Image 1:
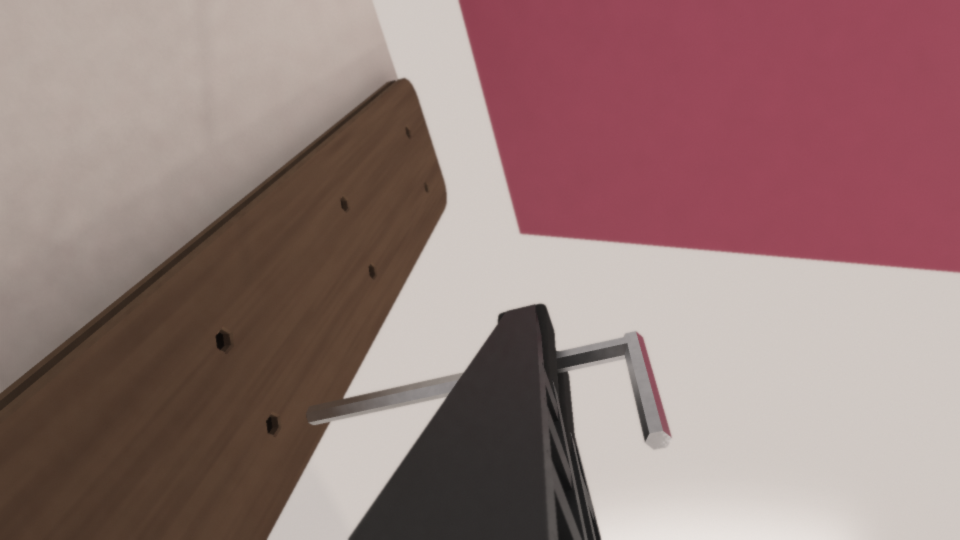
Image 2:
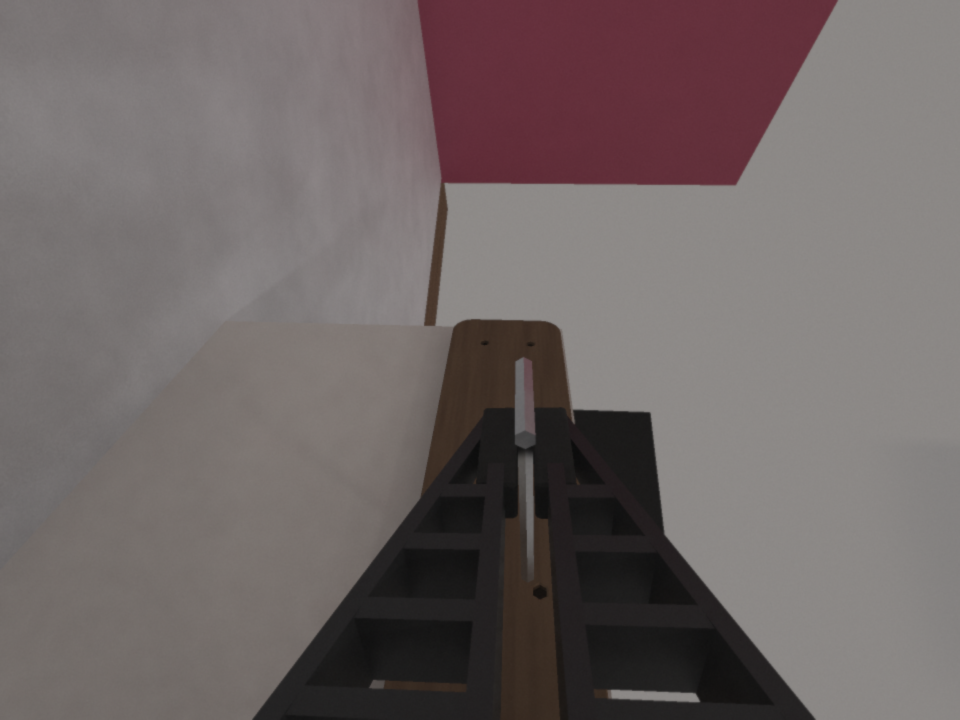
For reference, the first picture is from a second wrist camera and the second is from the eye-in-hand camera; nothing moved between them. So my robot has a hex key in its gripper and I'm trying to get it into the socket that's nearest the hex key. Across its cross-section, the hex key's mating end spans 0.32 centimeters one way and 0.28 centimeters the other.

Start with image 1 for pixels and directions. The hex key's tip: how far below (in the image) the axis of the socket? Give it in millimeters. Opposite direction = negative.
-1.0
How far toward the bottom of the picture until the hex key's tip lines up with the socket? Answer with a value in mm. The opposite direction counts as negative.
1.0
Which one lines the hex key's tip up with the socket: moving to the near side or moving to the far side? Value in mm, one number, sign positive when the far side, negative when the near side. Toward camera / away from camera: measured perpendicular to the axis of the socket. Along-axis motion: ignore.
4.0
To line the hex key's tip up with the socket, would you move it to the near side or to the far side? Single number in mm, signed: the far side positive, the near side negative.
4.0
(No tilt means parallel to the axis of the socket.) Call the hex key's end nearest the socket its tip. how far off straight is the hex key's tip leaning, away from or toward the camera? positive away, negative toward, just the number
-3°
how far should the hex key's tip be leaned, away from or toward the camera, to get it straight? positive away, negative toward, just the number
+3°
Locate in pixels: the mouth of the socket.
(274, 424)
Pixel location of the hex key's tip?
(310, 415)
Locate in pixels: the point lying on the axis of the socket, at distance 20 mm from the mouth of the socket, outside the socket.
(376, 417)
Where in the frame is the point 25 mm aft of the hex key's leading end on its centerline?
(453, 385)
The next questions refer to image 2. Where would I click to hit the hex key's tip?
(527, 576)
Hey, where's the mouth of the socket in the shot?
(540, 591)
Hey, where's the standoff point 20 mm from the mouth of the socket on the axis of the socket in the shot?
(545, 541)
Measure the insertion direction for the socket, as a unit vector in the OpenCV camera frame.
[0.01, 0.80, 0.59]
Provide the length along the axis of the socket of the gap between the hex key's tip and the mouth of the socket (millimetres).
10.1 mm
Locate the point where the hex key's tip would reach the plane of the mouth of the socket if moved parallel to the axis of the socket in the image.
(525, 600)
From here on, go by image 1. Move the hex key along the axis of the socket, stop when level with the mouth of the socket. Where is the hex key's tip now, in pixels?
(258, 419)
